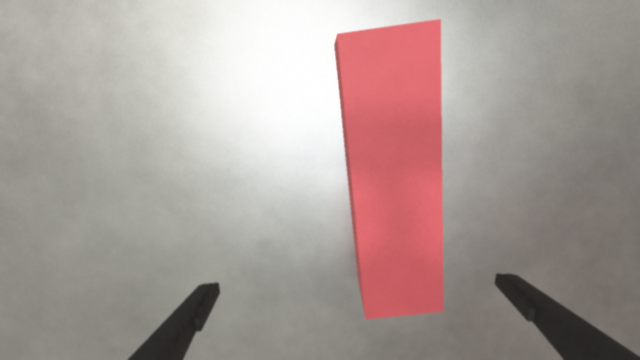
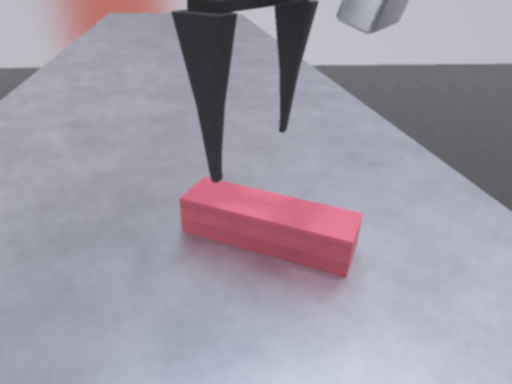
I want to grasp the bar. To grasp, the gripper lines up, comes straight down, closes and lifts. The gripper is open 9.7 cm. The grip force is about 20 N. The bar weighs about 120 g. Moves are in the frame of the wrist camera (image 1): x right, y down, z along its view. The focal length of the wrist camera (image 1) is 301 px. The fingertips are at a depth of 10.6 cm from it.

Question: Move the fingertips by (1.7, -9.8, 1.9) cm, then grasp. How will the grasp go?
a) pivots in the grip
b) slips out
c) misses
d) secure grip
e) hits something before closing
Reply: b
